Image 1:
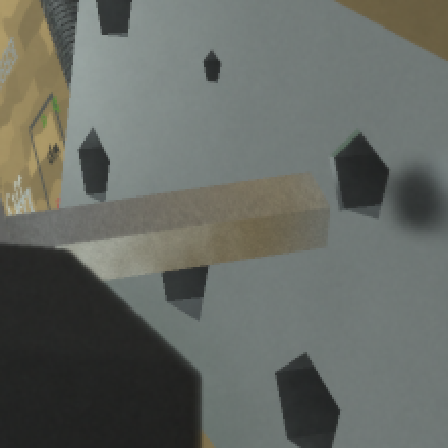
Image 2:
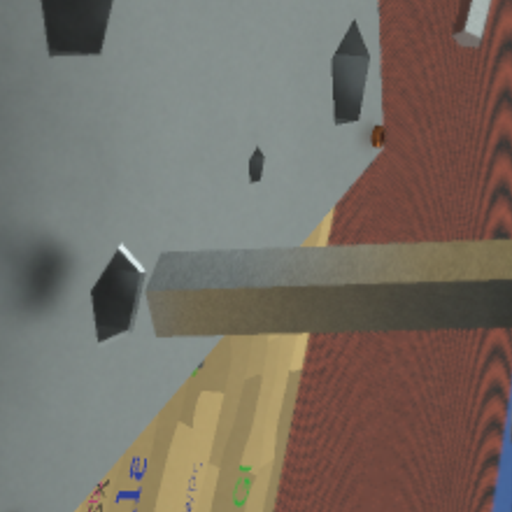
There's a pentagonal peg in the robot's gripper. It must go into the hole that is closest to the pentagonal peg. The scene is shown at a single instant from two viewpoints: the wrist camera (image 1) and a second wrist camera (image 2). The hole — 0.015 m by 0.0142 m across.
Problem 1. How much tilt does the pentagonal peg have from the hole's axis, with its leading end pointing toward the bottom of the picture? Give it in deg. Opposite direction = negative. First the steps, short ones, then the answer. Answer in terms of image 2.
Leading end at [164, 295]
50 mm back along its center line: [487, 285]
If it were straight, that would be at [482, 339]
The difference has a component of 54.8 px toward the top of the picture
At about 6.97 px/mm, that's 54.8 / 6.97 = 7.9 mm
Its rear end leans asin(7.9 / 50) = 9° that way, so its leading end points toward the bottom of the picture
=> 9
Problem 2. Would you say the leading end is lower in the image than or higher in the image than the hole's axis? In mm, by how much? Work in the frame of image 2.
1.2 mm higher
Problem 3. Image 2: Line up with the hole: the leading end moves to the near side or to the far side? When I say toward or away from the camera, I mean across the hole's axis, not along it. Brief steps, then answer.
Image 2: leading end at [164, 295], hole at [118, 297]
Image 1: leading end at [313, 210], hole at [358, 177]
Let g be the gap along the axis, d the offset away from image 2's camera, and s the offset downward in image 2
s ≈ -1.2 mm
In image 2 it looks 6.5 mm out along the axis: 0.88 g + 0.48 d = 6.5
In image 1 it looks 4.7 mm across the axis (down is positive): -0.91 d - 0.42 s = 4.7
Solving: g = 9.9 mm, d = -4.6 mm
=> Far side
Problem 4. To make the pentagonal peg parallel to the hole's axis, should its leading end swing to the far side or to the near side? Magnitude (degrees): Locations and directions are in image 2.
2° to the far side
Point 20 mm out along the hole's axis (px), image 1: [253, 188]
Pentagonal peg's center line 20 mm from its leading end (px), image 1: [197, 227]
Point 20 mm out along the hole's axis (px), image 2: [236, 313]
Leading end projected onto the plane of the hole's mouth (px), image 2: [105, 287]
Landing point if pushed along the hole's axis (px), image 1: [365, 204]
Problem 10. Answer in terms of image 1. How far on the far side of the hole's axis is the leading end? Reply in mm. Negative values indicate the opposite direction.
-0.8
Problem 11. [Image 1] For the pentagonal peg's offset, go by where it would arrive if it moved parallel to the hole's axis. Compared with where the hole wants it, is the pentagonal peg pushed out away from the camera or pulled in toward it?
Pulled in
